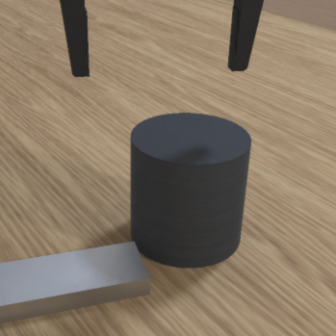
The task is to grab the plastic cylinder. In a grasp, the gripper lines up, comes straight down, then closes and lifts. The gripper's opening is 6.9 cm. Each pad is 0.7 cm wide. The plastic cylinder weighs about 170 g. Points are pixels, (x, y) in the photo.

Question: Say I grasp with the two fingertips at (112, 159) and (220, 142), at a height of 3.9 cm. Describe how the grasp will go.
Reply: It slips out as the fingers close.
